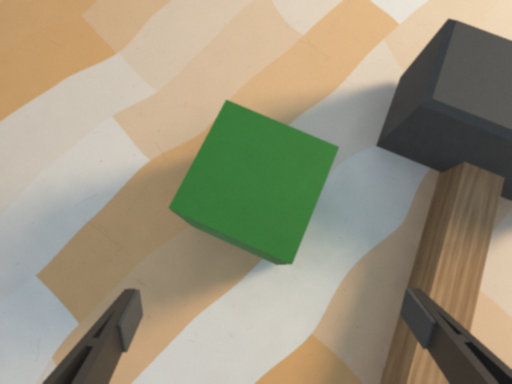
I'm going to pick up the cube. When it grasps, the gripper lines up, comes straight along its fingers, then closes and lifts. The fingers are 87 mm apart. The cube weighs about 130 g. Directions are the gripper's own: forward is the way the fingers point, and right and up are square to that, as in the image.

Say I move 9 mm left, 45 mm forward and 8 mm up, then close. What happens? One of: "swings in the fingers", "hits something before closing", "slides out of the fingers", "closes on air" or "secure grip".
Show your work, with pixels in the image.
Open fingertips: (152, 219) and (340, 220)
Their height above the table: 32 mm
Way in: clear.
The fingers overlap it by 28 mm from their tips.
Width at the pads: 58 mm
Once gripped, the pads press on it about 10° from head-on.
Weight: about 130 g
Center of mass: (254, 192)
The pads can hold that.
Answer: secure grip

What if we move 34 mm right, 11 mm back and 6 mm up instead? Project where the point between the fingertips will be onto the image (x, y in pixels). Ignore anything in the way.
(393, 309)

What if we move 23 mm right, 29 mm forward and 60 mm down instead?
(309, 356)

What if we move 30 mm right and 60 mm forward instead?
(320, 221)
